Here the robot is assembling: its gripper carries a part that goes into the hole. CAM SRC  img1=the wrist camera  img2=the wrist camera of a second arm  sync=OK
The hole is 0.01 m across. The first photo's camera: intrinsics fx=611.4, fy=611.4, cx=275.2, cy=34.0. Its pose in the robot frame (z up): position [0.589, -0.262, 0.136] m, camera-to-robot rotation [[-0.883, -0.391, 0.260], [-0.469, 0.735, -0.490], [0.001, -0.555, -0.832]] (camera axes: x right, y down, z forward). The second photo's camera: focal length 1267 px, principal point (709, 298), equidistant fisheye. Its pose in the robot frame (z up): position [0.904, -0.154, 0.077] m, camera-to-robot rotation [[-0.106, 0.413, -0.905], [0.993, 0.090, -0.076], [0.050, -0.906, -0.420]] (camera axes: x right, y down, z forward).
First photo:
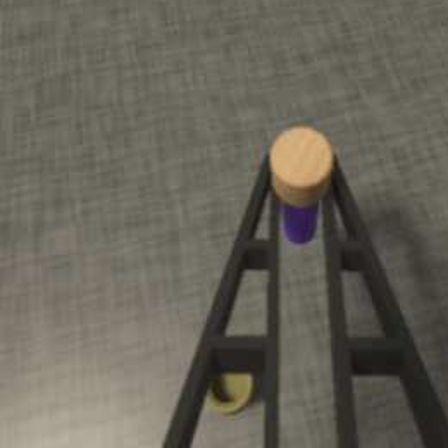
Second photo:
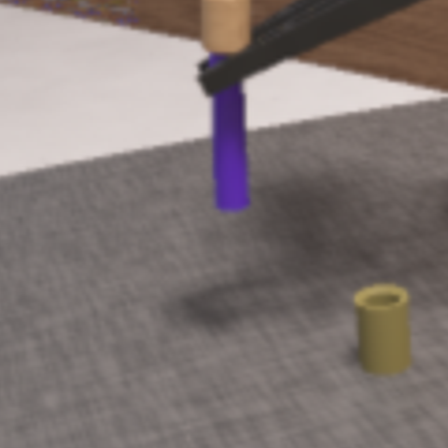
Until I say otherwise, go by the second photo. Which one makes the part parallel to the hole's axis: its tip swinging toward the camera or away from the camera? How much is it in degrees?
toward, 1.6°
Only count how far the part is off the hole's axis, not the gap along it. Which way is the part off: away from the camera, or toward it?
away
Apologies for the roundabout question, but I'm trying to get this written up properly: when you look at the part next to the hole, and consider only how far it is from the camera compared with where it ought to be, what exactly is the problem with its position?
It's too far from the camera
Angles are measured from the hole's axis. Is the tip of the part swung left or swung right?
It's swung left.
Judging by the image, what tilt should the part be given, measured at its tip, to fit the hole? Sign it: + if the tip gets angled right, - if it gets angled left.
2.4°
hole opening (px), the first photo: (226, 382)
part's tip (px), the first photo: (300, 227)
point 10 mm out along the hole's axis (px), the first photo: (223, 380)
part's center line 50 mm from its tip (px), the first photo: (301, 171)
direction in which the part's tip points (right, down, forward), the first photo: [0.03, 0.52, 0.85]
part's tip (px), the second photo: (232, 204)
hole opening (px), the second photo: (381, 296)
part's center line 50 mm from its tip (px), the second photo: (226, 28)
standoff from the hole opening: 23 mm
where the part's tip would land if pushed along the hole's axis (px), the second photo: (240, 281)
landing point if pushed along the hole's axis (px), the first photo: (297, 248)
